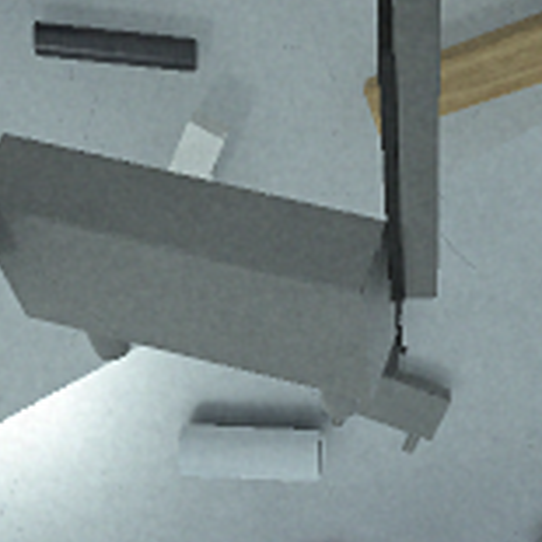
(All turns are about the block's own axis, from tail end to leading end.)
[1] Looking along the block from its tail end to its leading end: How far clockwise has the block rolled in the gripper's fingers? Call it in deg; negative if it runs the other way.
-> 16.1
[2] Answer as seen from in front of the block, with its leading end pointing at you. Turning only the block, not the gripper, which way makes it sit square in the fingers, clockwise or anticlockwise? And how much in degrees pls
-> clockwise, 16.1°
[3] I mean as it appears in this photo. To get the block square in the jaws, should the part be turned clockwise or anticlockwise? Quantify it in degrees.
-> anticlockwise, 16.1°
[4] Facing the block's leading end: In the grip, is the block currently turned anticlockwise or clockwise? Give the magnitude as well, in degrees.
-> anticlockwise, 16.1°
